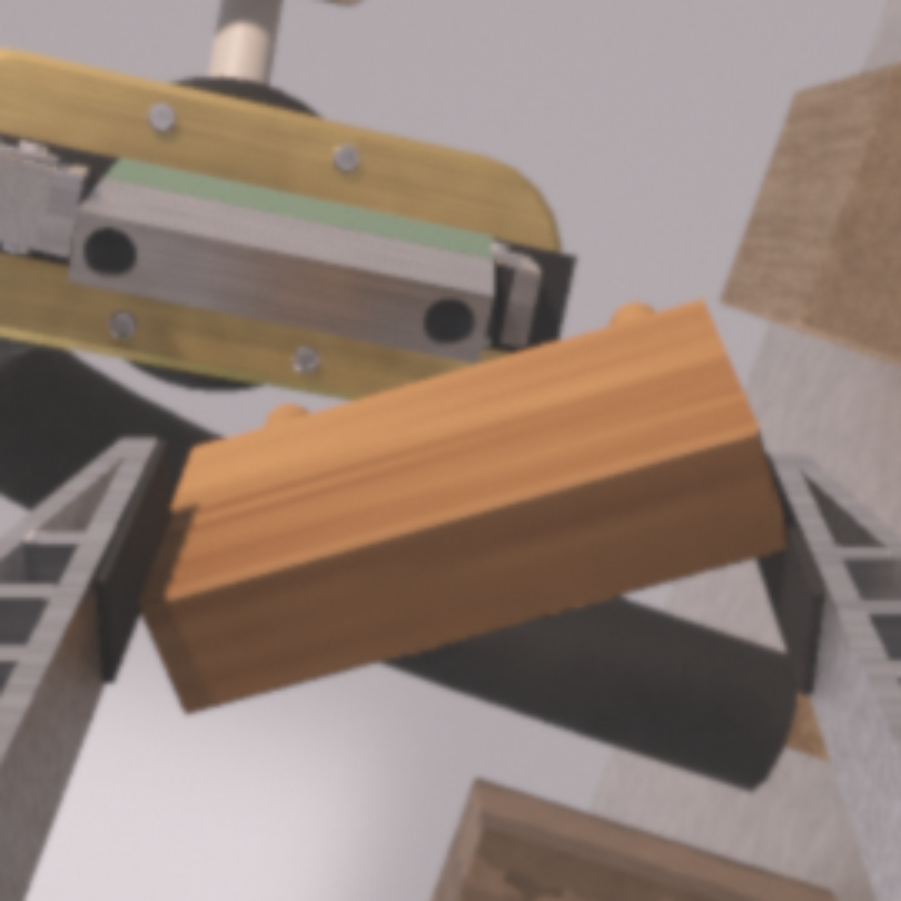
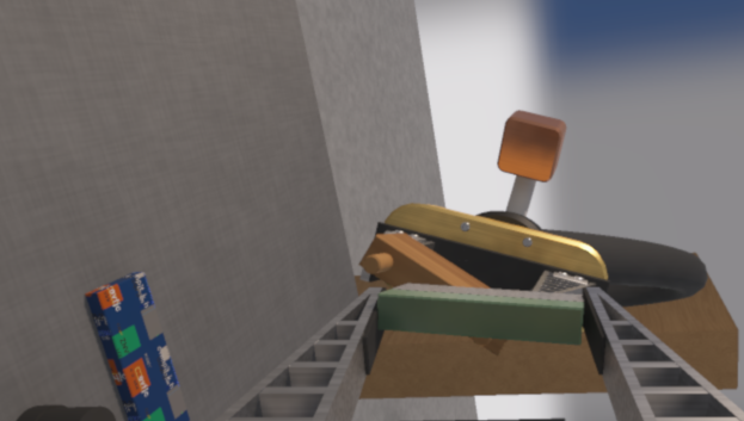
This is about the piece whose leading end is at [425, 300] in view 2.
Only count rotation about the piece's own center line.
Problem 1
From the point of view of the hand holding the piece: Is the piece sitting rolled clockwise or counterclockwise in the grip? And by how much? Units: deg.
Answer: counterclockwise, 18°

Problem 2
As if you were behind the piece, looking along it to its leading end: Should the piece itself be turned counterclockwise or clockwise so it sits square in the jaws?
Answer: clockwise

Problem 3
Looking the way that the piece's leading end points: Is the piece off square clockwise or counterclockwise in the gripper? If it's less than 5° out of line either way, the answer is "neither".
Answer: counterclockwise

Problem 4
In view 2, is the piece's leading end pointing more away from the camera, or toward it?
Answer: toward
